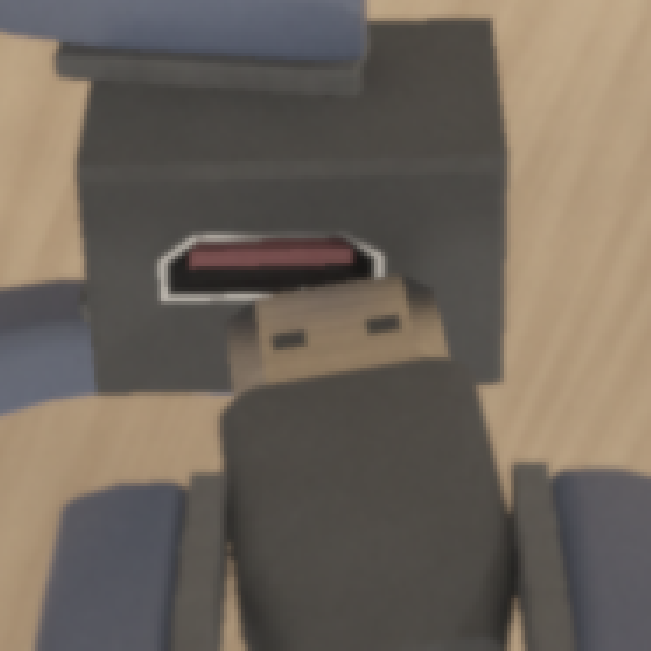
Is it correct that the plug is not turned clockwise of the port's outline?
Yes
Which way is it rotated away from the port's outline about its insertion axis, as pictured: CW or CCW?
CCW
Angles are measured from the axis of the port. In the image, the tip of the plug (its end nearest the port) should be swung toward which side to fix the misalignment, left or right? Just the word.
right
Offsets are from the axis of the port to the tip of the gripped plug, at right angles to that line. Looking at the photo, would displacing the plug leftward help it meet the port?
Yes
